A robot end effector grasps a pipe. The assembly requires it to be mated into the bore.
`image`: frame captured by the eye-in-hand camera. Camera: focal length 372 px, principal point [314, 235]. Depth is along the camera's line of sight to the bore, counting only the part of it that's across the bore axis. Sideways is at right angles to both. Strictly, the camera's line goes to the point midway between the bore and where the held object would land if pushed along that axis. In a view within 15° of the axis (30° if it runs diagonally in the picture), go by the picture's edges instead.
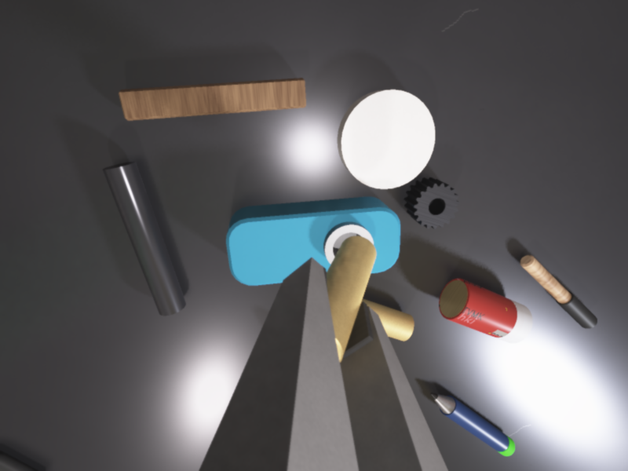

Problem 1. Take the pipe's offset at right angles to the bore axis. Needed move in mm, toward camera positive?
-4 mm
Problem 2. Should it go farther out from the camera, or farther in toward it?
Farther out from the camera, 4 mm.
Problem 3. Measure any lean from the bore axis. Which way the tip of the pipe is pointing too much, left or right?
It points too much to the right.
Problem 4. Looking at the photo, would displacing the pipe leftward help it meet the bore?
Yes
